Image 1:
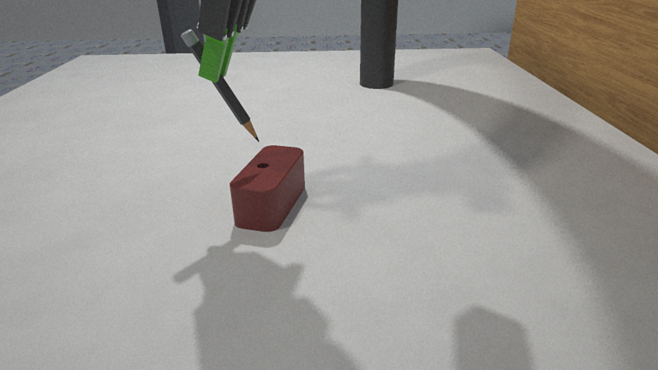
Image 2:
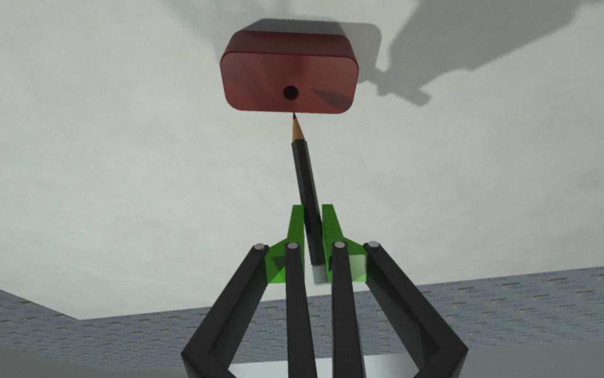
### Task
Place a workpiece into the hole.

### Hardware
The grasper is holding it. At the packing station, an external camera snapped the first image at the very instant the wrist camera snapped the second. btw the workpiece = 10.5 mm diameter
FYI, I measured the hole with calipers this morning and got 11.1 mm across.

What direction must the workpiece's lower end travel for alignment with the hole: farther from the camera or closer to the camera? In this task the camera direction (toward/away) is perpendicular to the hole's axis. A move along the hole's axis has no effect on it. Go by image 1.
farther

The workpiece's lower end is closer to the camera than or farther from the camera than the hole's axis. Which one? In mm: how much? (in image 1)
closer, 1.9 mm

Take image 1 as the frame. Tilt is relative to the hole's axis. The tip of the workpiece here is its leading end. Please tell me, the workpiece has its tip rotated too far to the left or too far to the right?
Too far to the right.

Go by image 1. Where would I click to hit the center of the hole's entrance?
(263, 165)

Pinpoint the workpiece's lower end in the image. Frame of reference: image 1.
(259, 141)

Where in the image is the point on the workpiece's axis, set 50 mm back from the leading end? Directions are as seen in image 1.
(228, 96)

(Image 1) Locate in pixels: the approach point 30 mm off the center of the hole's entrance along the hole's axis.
(260, 136)

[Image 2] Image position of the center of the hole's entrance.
(291, 93)

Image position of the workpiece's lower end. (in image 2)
(293, 112)

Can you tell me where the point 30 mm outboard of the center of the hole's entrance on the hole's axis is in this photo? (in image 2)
(290, 115)

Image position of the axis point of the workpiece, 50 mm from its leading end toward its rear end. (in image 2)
(305, 180)

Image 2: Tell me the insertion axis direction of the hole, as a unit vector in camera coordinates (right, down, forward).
[-0.01, -0.73, 0.68]

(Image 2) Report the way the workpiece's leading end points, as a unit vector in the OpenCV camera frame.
[-0.16, -0.94, 0.30]

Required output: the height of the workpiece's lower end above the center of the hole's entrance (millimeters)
25.4 mm

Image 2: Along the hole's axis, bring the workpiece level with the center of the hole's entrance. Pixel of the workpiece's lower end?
(294, 94)

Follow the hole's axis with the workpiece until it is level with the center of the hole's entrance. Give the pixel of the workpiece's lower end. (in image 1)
(261, 166)

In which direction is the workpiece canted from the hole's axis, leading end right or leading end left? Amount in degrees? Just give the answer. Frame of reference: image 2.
left, 10°

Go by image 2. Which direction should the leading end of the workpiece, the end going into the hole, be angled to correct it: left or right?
right
